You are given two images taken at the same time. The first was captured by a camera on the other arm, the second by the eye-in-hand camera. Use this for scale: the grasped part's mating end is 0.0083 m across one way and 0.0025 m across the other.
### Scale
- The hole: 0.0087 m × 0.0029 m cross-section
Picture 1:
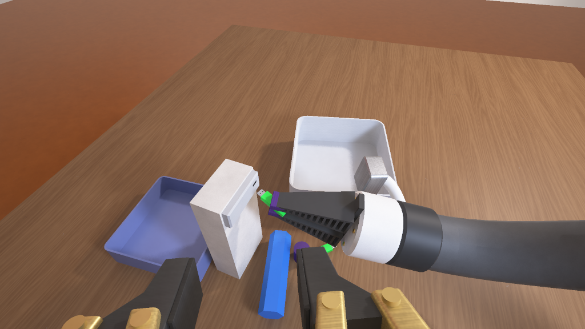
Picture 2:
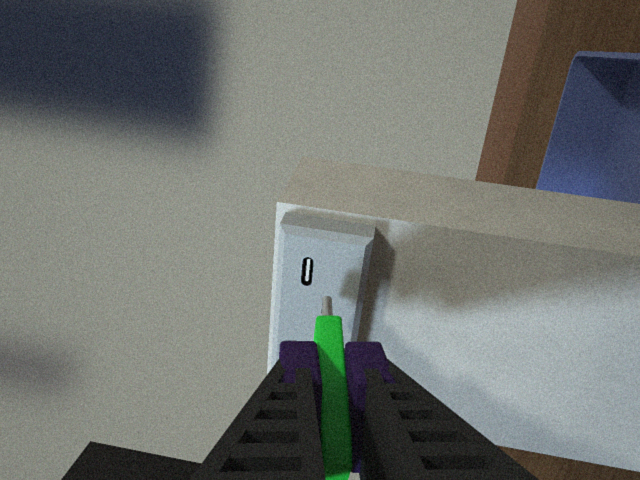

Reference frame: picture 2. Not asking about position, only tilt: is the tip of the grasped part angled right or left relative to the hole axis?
Left
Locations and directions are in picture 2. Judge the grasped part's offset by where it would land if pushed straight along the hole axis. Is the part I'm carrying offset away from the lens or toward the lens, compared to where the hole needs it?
It's offset away from the lens.
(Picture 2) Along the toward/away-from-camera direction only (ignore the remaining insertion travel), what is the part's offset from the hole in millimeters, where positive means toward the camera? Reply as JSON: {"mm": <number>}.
{"mm": -3}
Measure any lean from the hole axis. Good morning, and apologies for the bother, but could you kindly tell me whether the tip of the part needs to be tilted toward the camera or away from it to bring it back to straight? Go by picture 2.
Away
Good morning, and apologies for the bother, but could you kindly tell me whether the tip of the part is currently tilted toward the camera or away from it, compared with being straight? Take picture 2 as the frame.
Toward
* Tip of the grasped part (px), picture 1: (259, 191)
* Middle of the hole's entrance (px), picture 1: (254, 183)
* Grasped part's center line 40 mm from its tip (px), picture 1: (285, 212)
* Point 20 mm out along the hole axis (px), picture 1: (270, 188)
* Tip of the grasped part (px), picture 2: (325, 305)
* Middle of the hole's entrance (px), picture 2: (307, 271)
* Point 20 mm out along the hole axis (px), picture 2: (291, 318)
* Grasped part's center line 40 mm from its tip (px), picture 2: (335, 474)
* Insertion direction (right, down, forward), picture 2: [0.15, -0.47, 0.87]
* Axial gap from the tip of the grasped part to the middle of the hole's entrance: 8 mm
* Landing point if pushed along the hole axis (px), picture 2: (329, 288)
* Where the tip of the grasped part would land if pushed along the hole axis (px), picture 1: (253, 189)
